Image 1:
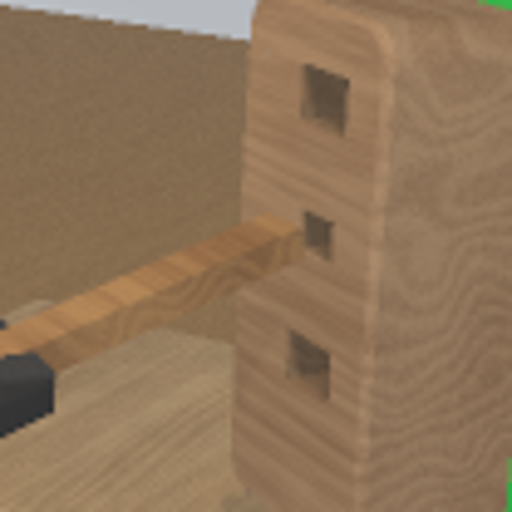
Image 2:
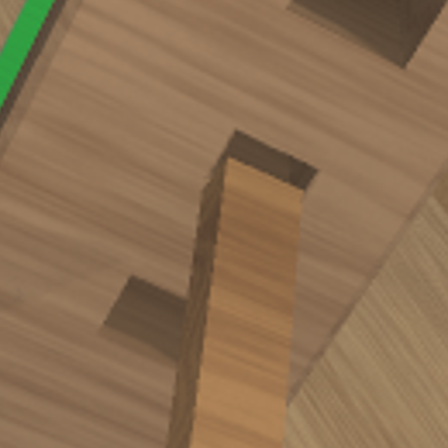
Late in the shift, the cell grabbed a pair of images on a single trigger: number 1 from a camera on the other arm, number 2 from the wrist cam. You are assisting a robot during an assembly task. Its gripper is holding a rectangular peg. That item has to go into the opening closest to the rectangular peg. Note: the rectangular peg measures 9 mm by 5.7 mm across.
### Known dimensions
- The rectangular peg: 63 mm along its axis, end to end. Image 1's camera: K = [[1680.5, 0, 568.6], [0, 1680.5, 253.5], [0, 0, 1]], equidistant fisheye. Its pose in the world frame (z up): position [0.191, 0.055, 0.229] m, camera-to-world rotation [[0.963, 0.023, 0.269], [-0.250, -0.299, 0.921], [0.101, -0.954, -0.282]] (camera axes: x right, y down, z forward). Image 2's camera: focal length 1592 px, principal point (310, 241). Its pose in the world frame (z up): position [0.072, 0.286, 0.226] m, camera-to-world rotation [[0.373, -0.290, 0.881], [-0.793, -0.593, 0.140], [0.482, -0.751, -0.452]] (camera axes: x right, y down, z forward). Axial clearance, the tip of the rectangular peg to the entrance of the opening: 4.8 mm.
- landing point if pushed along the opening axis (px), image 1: (311, 232)
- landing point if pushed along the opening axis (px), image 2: (254, 168)

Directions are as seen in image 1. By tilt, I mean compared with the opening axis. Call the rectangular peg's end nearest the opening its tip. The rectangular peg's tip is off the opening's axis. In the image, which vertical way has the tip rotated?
Up

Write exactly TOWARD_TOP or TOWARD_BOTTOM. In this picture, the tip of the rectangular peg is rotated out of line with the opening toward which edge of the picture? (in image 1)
TOWARD_TOP
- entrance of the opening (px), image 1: (315, 236)
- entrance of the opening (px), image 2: (262, 175)

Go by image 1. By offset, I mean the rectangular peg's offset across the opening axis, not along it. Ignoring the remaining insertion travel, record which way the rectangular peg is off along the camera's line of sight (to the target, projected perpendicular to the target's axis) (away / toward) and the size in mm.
Away, 1 mm

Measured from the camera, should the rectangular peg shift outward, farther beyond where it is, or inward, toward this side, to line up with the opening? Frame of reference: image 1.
Inward
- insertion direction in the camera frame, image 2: [0.01, -0.51, 0.86]
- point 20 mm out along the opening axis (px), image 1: (207, 248)
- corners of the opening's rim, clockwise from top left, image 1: (301, 208), (332, 224), (329, 264), (298, 247)
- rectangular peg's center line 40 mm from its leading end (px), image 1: (78, 329)
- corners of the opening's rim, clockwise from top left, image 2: (235, 131), (318, 171), (288, 218), (207, 180)
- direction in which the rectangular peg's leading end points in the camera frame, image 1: [0.71, -0.36, 0.60]
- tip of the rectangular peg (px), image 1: (286, 235)
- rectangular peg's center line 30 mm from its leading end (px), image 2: (227, 415)
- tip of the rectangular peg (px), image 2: (252, 190)

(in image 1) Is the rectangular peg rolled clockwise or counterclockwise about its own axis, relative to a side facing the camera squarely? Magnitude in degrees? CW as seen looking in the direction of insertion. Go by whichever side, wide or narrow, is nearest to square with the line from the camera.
Unclear from this view: somewhere between 44.0 degrees clockwise and 2.0 degrees clockwise. A closer look or another angle would help.

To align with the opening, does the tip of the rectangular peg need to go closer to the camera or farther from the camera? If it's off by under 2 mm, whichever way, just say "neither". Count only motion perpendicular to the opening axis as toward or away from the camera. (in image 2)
neither

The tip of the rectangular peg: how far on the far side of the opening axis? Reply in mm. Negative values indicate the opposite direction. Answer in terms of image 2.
-1
